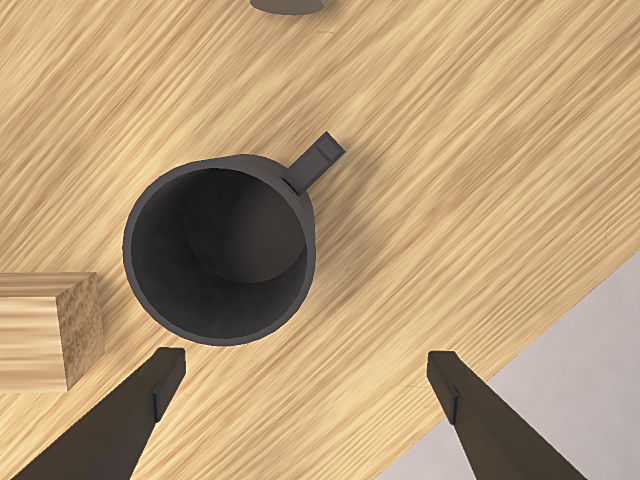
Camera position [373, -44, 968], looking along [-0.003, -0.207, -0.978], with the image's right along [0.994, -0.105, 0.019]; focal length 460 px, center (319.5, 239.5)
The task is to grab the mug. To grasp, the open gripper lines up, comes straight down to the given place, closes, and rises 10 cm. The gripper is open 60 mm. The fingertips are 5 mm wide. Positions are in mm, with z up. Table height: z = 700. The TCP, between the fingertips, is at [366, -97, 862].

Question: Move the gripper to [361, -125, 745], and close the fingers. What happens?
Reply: A finger hits the mug on the way in.
